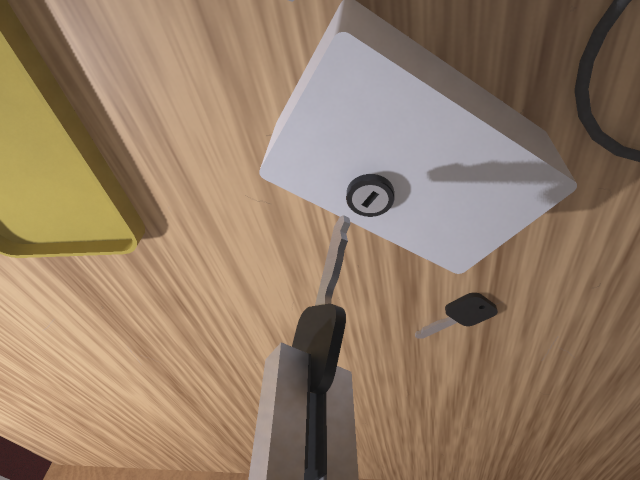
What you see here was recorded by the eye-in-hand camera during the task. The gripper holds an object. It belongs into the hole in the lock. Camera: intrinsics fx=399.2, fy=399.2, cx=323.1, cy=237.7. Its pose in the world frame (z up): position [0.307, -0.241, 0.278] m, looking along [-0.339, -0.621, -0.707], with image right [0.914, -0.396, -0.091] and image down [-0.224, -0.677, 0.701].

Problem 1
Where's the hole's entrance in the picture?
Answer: [370, 199]

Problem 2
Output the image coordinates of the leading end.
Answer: [344, 217]

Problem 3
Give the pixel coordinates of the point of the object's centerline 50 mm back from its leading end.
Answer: [312, 355]

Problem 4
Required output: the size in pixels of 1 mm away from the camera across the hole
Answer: 2.0

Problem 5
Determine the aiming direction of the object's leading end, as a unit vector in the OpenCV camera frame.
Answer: [0.23, -0.91, 0.36]

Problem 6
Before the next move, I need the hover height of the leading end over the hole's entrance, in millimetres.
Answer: 14.4 mm

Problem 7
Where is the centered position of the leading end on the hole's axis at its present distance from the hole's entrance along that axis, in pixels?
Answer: [369, 224]

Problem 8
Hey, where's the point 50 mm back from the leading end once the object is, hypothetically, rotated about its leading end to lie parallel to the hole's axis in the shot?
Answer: [335, 337]

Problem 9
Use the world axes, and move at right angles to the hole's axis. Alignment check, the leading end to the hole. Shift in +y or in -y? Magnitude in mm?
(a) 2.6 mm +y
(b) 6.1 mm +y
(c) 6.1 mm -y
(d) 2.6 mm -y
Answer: c

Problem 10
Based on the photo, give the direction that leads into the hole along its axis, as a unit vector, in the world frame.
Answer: [0.00, 0.00, -1.00]

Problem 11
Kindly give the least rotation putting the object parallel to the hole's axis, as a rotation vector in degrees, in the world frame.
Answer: [-18, 17, 0]

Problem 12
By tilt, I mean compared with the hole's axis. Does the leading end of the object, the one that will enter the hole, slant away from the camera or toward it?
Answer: toward

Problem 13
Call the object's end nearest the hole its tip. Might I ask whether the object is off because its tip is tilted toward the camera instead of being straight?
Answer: Yes

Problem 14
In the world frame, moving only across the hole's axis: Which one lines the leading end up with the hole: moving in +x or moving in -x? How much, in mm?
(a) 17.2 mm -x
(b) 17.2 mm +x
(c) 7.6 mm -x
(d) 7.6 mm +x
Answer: d

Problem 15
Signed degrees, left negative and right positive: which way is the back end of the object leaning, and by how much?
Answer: -8.9°

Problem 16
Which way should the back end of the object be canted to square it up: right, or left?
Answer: It should be canted right.

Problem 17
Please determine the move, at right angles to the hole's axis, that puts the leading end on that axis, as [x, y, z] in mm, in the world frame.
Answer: [7.6, -6.1, 0.0]

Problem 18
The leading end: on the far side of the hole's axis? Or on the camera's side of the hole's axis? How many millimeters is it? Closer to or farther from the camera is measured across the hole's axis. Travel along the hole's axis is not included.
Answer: Camera's side, 2.9 mm
